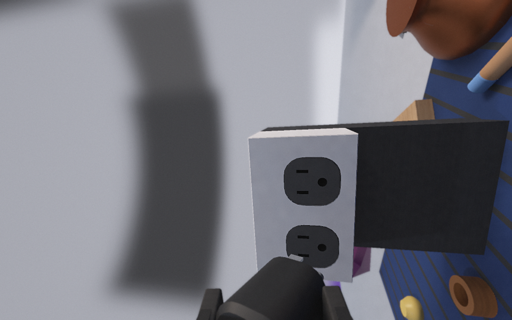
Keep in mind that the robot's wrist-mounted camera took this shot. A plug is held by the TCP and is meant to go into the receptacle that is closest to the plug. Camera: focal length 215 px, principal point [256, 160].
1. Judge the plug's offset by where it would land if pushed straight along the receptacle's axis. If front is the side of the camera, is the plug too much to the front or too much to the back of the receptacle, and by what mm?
Too much to the front, 4.4 mm.
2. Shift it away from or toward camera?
Away
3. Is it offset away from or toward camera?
Toward
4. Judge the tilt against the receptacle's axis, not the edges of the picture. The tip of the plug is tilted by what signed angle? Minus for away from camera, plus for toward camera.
-12°
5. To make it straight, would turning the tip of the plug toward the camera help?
Yes
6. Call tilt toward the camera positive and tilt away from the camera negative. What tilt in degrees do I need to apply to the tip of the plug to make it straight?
+12°
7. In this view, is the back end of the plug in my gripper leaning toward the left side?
Yes
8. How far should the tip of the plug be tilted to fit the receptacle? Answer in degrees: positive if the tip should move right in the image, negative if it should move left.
-19°
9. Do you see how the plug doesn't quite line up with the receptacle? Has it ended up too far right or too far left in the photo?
It's ended up too far left.
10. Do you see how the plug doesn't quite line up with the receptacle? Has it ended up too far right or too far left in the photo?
It's ended up too far left.
